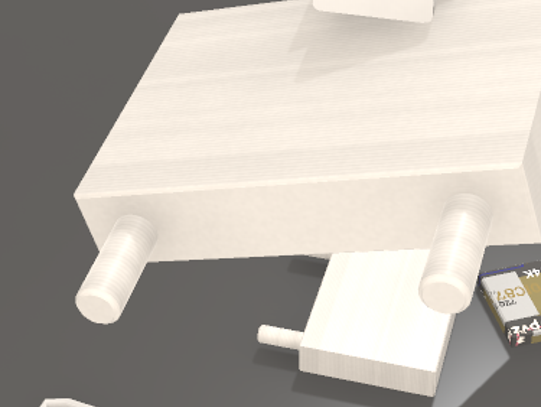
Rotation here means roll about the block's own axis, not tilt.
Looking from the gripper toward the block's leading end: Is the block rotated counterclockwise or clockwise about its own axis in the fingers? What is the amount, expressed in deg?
17° clockwise
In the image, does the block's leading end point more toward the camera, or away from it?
Toward
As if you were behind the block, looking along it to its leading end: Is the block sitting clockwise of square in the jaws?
Yes
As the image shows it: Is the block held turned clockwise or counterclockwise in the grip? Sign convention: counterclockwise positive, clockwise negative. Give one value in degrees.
17
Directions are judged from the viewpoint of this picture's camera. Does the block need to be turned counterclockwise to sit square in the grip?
No
